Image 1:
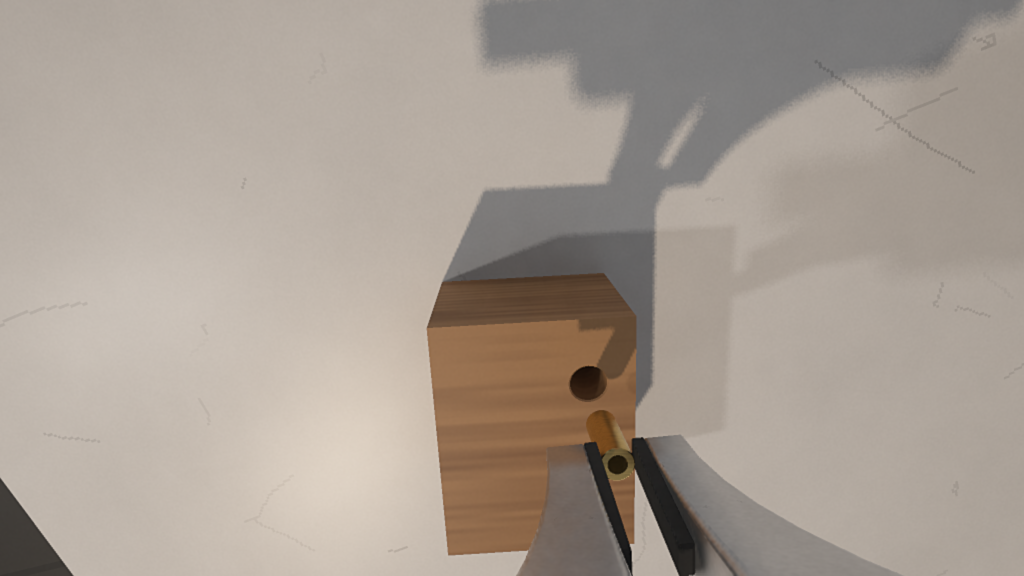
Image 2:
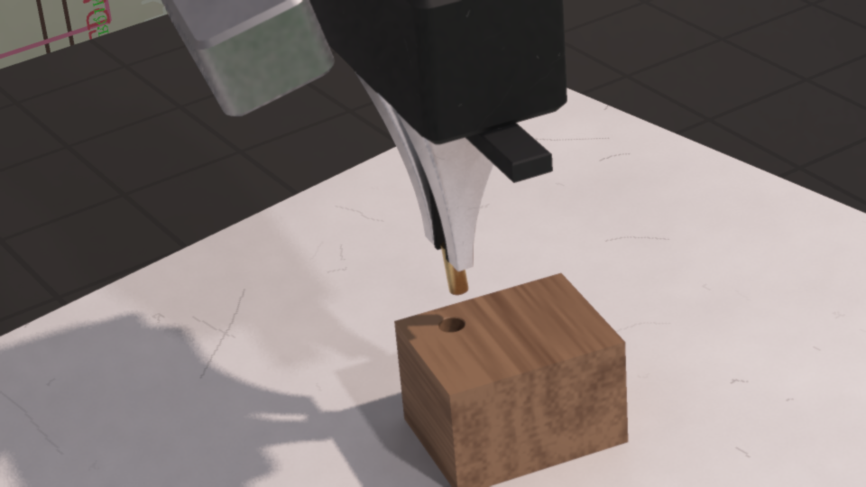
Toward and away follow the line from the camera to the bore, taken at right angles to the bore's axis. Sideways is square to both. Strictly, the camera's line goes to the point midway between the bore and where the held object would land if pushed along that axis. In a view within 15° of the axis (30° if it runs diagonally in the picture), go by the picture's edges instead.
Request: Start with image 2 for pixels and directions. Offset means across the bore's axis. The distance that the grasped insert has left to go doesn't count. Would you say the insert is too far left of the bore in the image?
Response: No

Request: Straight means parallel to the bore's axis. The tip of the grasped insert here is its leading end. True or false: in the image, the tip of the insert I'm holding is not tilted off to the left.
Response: True

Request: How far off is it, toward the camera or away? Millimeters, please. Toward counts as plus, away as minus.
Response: -1.8 mm

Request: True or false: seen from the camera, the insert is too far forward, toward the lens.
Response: False
